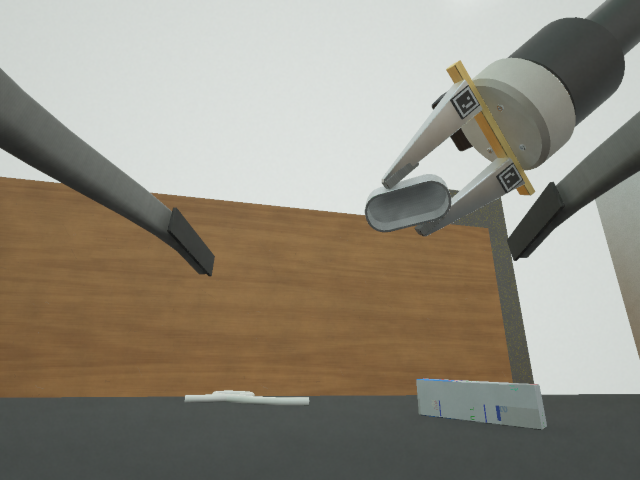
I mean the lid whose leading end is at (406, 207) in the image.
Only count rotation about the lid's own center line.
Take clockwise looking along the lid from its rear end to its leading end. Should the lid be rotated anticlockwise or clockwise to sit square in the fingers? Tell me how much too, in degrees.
18 degrees clockwise
